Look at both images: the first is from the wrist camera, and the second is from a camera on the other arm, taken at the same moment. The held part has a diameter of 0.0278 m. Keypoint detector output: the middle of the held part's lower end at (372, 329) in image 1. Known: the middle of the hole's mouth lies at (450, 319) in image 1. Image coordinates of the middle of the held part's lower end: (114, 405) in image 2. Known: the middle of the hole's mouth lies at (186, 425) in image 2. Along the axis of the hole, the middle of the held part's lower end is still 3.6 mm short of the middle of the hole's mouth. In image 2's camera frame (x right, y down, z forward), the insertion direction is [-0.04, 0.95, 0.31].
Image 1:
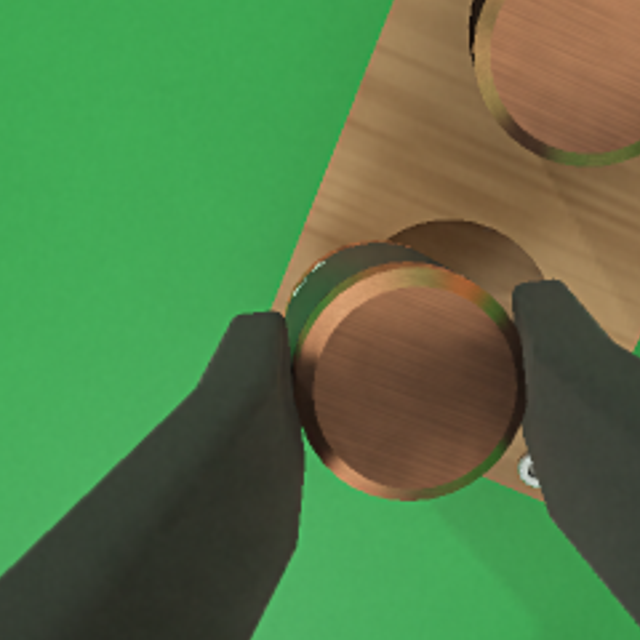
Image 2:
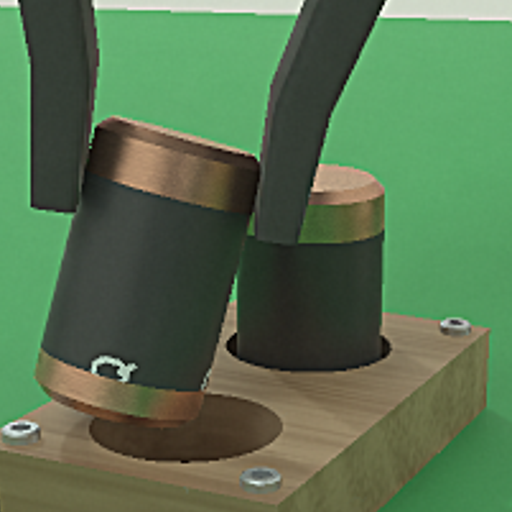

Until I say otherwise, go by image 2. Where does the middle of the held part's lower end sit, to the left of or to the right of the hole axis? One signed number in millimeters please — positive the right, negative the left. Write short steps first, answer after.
Leading end at (114, 405), hole at (186, 425)
Gap along the axis ≈ 3.6 mm
Pushed straight in, it lands at (115, 425)
Its miss has a component of 71.6 px to the left
Scale that way ≈ 6.07 px/mm
Offset = 71.6 / 6.07 = 11.8 mm
Answer: -11.8

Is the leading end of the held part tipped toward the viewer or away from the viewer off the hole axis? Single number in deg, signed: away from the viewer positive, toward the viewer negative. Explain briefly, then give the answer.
If it were straight, the held part would be seen about 70° from end-on
It's seen about 78° from end-on
Its tail end leans 78 - 70 = 8° away from the viewer, so its leading end points toward the viewer
Answer: -8

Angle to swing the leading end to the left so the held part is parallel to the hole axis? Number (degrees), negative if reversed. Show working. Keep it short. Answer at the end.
Leading end at (114, 405)
30 mm back along its center line: (159, 230)
If it were straight, that would be at (110, 228)
The difference has a component of 49.0 px to the right
At about 6.27 px/mm, that's 49.0 / 6.27 = 7.8 mm
Its tail end leans asin(7.8 / 30) = 15° that way, so its leading end points to the left
Answer: -15
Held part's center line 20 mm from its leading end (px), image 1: (388, 351)
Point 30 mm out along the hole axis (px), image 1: (435, 391)
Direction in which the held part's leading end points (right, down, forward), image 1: [-0.16, -0.09, 0.98]
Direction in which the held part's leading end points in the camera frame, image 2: [-0.27, 0.95, 0.13]
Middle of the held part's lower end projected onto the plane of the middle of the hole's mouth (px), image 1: (375, 322)

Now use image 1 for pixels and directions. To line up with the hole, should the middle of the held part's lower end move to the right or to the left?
Right

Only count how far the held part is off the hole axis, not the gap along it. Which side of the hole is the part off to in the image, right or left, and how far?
Left, 11.1 mm

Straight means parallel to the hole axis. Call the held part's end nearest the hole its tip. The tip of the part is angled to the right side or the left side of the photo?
It is angled to the left side.

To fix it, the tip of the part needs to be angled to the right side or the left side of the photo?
It needs to be angled to the right side.
